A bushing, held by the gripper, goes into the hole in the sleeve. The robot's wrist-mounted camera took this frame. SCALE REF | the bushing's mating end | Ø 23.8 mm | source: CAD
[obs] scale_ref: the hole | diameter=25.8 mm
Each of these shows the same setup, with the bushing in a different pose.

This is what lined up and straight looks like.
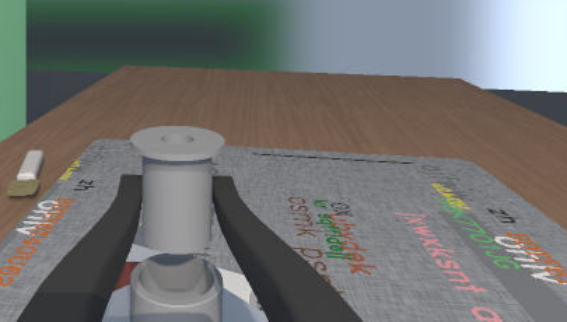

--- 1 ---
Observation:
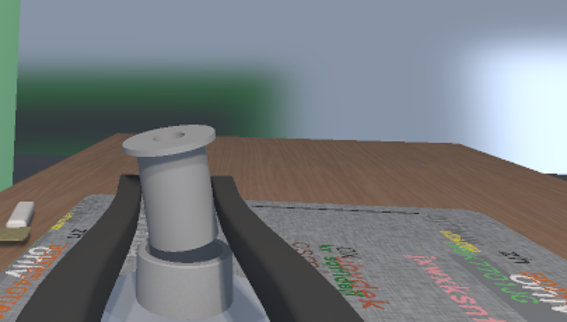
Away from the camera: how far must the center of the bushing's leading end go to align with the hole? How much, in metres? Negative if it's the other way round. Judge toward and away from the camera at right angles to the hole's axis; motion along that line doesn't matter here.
-0.0036

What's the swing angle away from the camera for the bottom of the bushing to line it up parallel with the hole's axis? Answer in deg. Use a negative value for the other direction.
-6

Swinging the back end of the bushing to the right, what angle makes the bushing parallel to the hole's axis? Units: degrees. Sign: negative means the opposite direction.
9
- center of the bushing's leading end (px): (183, 235)
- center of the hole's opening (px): (184, 248)
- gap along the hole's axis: 0.0030 m

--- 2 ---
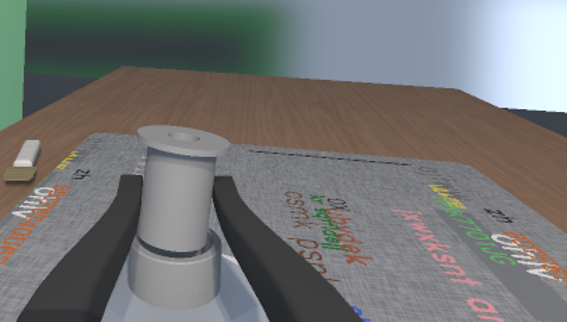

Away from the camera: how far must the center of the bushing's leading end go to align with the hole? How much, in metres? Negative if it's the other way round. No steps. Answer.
0.0019

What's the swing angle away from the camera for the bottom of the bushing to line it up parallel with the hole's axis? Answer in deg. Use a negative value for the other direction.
3

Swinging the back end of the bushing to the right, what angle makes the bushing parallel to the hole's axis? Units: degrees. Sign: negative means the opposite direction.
-5
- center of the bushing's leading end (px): (171, 235)
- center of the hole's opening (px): (175, 238)
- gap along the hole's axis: 0.0019 m

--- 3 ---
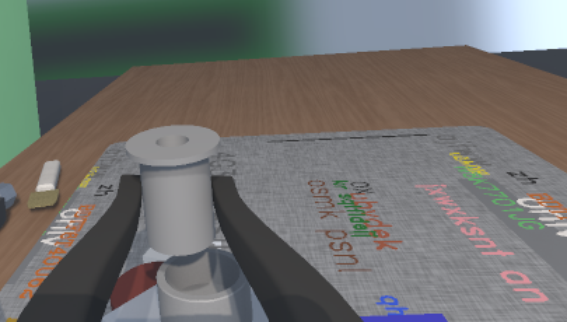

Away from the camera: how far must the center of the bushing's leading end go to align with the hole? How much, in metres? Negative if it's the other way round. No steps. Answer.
-0.0001

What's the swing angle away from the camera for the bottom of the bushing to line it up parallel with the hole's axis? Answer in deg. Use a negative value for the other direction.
-2

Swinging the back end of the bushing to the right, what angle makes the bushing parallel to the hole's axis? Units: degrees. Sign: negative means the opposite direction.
0
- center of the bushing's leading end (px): (181, 235)
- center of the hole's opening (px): (202, 272)
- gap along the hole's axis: 0.0131 m

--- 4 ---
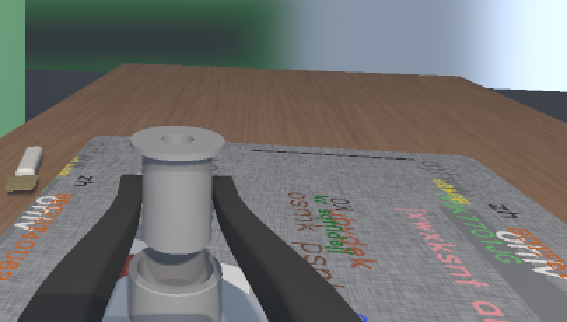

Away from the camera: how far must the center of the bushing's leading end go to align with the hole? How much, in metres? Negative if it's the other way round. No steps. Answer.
-0.0021

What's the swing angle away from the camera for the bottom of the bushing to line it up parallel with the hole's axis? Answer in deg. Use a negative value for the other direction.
0

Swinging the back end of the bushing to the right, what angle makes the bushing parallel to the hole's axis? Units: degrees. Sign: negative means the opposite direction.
0
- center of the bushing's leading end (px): (176, 235)
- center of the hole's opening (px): (175, 266)
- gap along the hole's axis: 0.0094 m

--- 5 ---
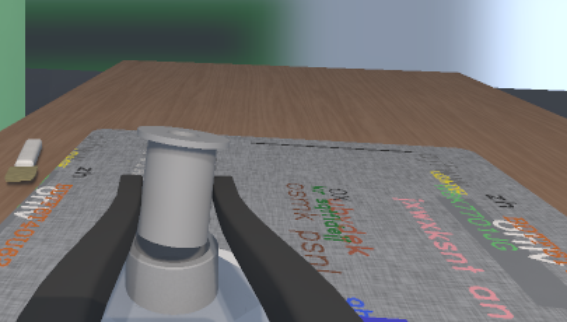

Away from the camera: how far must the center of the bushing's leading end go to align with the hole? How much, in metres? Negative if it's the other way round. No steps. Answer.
0.0025

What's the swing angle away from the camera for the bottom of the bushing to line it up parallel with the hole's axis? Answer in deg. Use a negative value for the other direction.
9

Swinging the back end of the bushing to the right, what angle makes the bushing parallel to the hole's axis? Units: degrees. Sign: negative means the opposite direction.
-6
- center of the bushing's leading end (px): (172, 234)
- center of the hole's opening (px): (172, 242)
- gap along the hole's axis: 0.0039 m
